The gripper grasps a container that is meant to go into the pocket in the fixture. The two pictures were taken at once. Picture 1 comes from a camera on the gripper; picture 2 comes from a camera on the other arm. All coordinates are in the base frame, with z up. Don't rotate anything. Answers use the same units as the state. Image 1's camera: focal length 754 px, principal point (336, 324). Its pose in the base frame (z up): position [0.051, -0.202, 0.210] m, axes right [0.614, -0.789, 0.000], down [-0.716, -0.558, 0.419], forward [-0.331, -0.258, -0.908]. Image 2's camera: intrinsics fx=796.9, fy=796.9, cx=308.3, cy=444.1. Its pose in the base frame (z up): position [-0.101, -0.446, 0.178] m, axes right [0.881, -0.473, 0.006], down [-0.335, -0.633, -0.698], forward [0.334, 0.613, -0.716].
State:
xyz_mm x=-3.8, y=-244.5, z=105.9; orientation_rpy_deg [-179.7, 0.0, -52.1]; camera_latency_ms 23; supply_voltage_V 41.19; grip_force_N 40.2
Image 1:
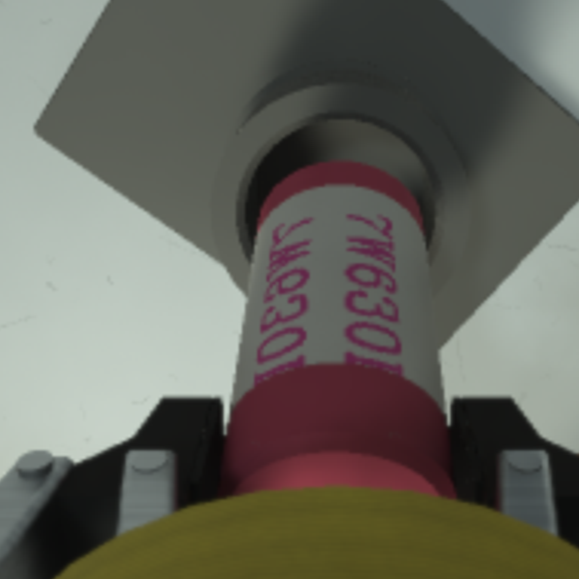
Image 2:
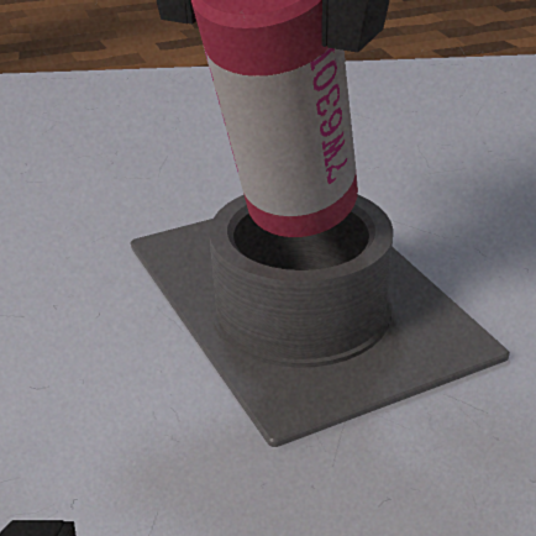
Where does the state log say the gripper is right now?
x=-3.8, y=-244.5, z=105.9
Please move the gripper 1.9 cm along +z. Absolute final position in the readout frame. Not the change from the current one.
x=-3.8, y=-244.5, z=124.9
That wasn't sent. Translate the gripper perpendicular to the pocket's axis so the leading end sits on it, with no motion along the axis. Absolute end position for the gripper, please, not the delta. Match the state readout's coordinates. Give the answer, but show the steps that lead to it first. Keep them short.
Now at x=-3.8, y=-244.5, z=105.9
Move by x=-0.9, y=-0.7, z=0.0
x: -3.8 - 0.9 = -4.7
y: -244.5 - 0.7 = -245.2
z: 105.9 + 0.0 = 105.9
Final answer: x=-4.7, y=-245.2, z=105.9
